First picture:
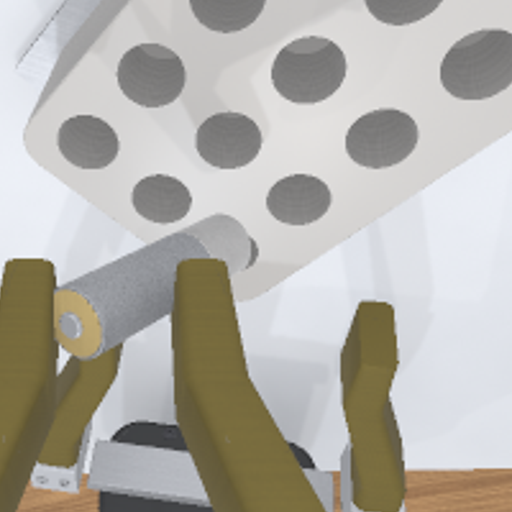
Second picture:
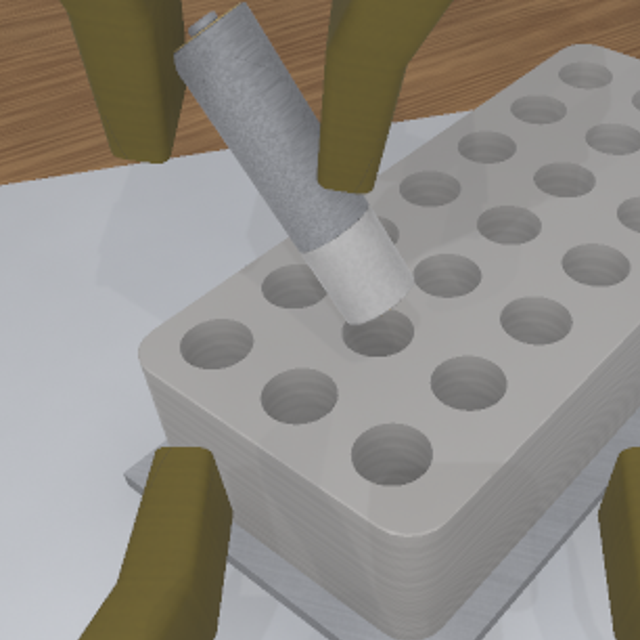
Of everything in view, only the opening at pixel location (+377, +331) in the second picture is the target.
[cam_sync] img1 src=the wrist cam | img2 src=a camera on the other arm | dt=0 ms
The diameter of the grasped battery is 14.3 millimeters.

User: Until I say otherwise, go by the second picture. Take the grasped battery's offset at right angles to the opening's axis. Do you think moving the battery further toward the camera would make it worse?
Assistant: Yes
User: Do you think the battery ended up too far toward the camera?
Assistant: Yes
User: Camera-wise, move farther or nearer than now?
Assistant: Farther
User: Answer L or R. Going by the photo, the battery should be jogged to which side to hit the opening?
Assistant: L
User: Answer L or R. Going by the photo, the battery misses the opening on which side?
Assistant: R
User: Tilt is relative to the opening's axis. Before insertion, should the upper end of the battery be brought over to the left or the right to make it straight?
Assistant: right
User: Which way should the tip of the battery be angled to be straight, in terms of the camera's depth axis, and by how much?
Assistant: Away from the camera, 19°
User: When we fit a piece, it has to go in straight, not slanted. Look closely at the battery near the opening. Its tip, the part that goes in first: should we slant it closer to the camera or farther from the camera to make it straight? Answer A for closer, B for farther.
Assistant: B
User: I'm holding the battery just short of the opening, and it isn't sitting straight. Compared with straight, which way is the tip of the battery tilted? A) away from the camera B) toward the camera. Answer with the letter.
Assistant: B
